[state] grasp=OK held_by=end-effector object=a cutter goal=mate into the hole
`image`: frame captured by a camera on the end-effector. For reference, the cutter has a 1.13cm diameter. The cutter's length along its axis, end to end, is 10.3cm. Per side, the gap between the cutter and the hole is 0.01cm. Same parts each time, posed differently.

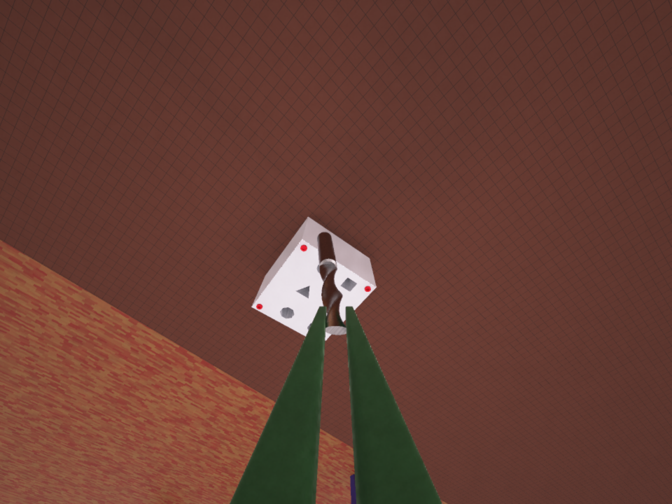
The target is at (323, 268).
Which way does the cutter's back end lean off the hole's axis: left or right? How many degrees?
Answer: 5 degrees right
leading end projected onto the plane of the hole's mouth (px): (324, 234)

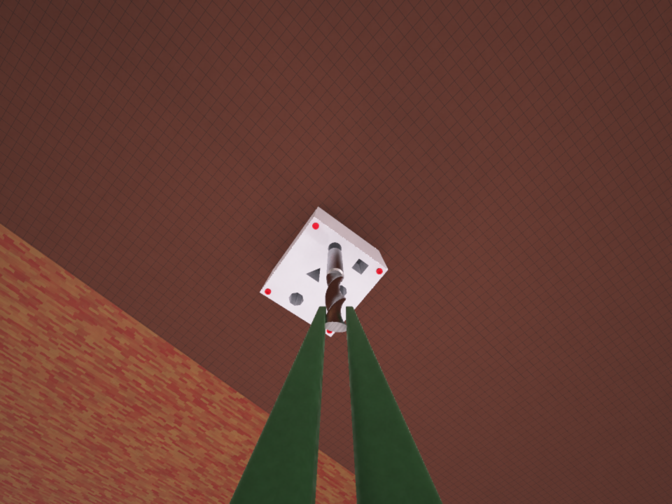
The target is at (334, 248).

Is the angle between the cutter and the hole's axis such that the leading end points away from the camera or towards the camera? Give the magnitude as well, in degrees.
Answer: 0 degrees

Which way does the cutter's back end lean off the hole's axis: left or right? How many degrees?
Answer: 0 degrees
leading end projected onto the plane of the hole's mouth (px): (334, 248)

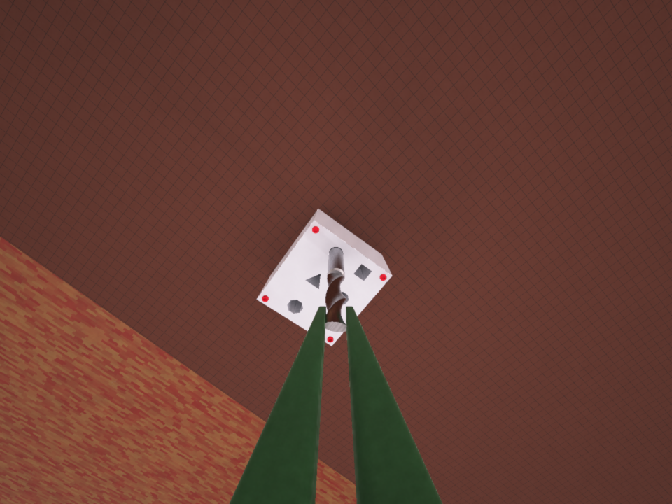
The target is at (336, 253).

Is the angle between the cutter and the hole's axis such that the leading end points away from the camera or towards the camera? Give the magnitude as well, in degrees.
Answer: 0 degrees

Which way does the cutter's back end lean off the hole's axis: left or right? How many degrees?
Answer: 0 degrees
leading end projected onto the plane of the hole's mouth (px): (336, 253)

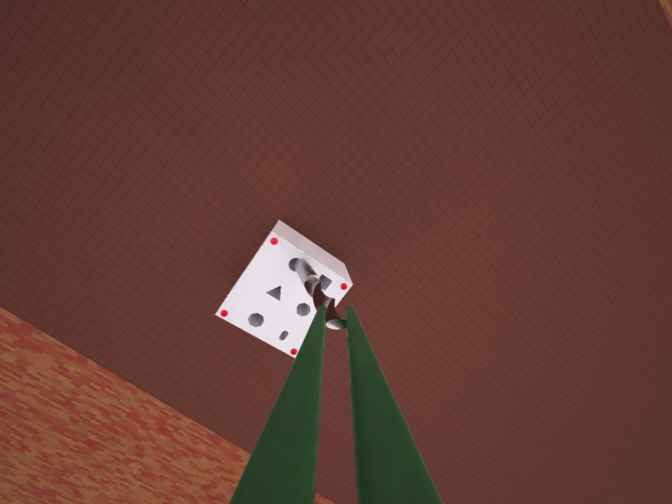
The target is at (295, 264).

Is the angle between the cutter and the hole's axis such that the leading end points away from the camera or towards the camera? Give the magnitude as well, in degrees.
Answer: 5 degrees away

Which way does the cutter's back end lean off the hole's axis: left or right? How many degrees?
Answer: 10 degrees right
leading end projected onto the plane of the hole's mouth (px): (301, 264)

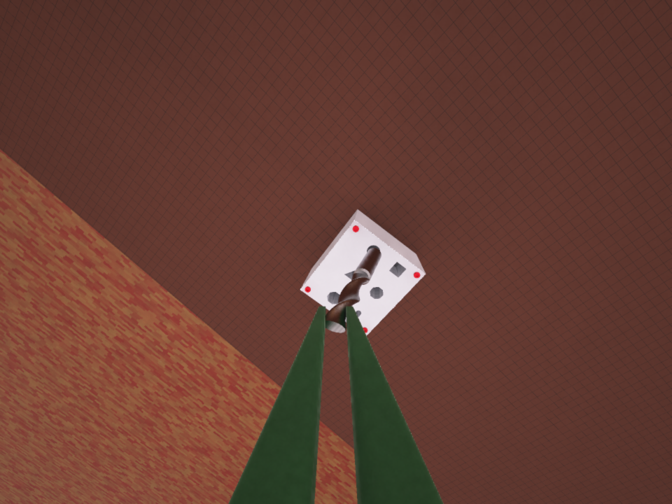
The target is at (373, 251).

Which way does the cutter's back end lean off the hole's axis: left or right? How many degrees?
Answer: 11 degrees left
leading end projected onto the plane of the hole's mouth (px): (374, 245)

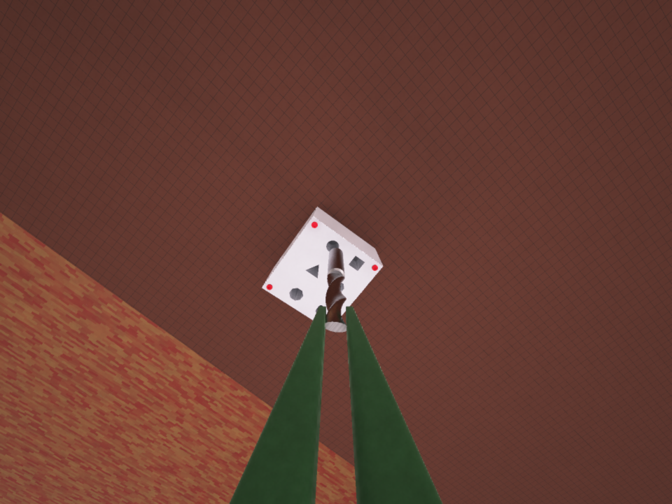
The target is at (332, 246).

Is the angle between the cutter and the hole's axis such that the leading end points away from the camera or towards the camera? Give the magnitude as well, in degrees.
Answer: 0 degrees

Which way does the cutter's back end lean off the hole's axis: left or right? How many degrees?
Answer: 0 degrees
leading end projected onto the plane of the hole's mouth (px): (336, 244)

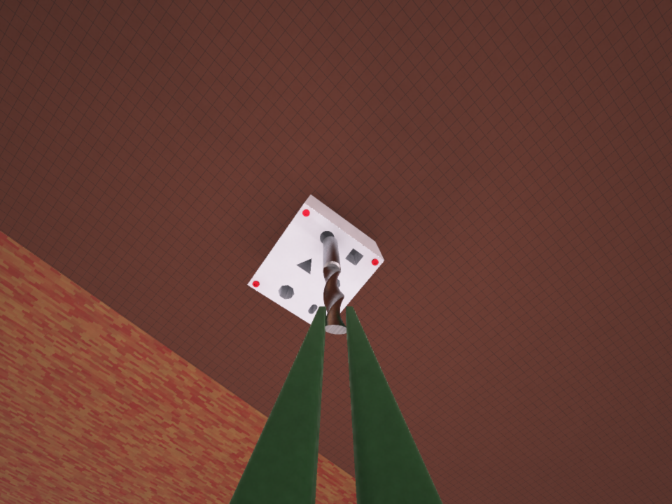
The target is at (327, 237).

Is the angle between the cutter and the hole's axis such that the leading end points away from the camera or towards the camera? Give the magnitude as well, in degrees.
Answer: 6 degrees towards

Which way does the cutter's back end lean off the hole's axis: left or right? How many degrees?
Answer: 3 degrees right
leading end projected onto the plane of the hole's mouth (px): (330, 241)

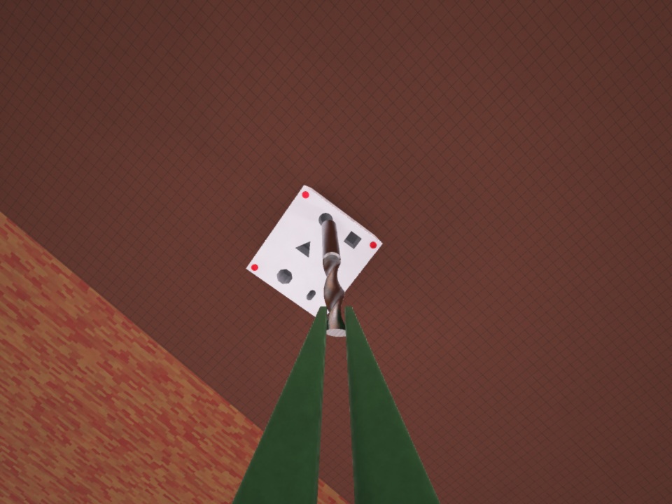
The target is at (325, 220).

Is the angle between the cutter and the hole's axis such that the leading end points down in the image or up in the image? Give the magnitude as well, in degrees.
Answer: 22 degrees up

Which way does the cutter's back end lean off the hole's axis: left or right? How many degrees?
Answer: 4 degrees right
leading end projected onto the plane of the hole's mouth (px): (329, 224)
